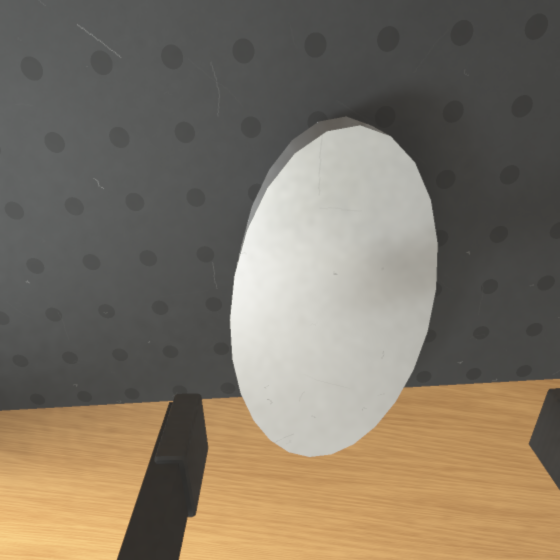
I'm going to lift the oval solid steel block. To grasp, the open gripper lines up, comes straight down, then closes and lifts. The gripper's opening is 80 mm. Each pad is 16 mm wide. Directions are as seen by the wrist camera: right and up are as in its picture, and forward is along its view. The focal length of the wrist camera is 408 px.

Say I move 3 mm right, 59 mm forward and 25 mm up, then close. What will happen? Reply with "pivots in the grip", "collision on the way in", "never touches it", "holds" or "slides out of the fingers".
collision on the way in

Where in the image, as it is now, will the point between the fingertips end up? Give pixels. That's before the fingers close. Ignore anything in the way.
(345, 302)

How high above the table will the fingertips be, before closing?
15 mm
